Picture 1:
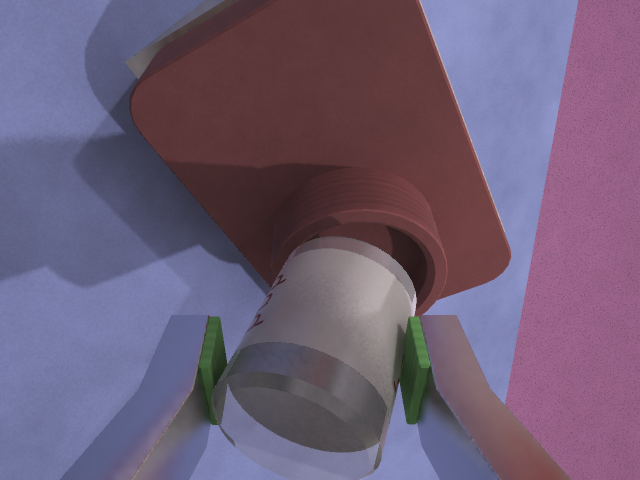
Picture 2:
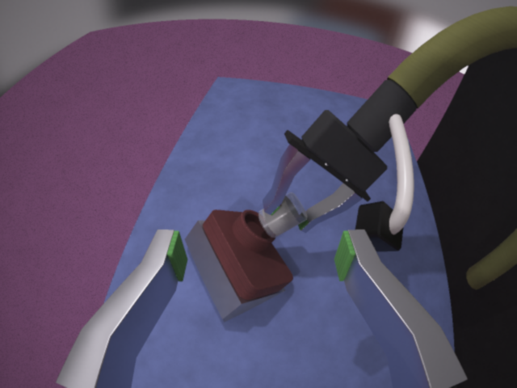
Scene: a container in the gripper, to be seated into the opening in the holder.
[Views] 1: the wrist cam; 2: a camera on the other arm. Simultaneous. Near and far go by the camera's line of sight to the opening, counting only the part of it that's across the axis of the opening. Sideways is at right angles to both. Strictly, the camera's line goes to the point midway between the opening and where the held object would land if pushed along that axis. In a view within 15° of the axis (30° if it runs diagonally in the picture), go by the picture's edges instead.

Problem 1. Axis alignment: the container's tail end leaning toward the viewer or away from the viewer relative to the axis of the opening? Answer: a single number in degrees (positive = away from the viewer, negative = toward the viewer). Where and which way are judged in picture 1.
-4
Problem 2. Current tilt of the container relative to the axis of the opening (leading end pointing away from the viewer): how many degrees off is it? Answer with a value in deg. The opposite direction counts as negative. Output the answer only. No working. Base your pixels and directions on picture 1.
4
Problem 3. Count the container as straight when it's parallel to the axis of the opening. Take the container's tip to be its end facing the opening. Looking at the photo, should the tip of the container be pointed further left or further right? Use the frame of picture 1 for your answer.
It should be pointed further left.
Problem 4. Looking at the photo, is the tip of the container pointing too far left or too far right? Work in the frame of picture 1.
It's pointing too far right.
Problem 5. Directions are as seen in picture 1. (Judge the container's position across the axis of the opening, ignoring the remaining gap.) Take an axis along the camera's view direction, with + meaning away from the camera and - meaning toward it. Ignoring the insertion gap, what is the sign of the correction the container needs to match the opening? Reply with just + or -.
+
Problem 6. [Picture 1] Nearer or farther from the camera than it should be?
nearer
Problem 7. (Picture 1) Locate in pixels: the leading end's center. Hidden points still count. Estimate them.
[349, 287]
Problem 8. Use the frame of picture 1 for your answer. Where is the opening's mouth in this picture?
[358, 281]
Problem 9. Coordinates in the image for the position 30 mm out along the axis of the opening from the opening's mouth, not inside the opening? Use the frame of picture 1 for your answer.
[367, 365]
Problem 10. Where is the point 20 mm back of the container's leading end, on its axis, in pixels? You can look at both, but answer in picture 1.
[328, 340]
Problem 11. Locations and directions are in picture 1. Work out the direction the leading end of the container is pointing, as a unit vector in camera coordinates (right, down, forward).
[0.31, -0.59, 0.74]
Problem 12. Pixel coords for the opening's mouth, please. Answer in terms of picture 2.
[259, 225]
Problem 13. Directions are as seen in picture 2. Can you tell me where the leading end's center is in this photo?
[266, 224]
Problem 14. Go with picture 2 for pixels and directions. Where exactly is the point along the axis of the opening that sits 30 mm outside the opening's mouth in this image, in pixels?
[274, 208]
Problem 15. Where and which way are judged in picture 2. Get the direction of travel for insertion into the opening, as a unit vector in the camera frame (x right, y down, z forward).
[-0.60, 0.70, 0.39]
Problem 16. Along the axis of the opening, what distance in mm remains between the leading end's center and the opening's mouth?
8.1 mm
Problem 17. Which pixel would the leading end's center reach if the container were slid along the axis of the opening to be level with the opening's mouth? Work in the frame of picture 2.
[262, 229]
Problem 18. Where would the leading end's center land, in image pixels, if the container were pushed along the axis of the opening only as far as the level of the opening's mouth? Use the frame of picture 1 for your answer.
[347, 267]
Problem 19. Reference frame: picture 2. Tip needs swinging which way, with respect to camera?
Away from the camera.
